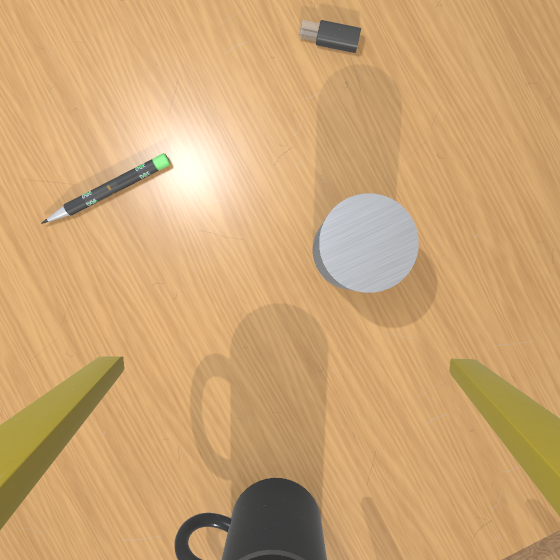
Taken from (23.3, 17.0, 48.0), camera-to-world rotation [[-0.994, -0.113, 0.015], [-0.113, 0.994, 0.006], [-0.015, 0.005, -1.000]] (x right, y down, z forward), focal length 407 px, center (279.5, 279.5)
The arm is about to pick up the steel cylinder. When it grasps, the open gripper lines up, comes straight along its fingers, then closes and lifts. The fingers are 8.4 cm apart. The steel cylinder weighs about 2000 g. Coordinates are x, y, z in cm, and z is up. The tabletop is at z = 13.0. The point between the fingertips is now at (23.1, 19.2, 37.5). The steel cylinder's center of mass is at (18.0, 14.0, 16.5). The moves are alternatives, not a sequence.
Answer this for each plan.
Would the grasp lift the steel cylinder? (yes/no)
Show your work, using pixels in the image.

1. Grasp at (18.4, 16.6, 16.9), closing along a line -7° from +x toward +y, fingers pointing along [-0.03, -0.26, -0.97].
Open fingertips: (296, 267) and (404, 292)
Their height above the table: 3.9 cm
Way in: clear.
The fingers overlap it by 3.1 cm from their tips.
They meet a corner or a slope.
That's too steep for friction to hold.
Answer: no

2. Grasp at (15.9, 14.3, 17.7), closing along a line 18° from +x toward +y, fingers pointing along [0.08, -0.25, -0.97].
Open fingertips: (334, 264) and (445, 241)
Their height above the table: 4.7 cm
Way in: a finger hits the steel cylinder at (339, 274).
Answer: no
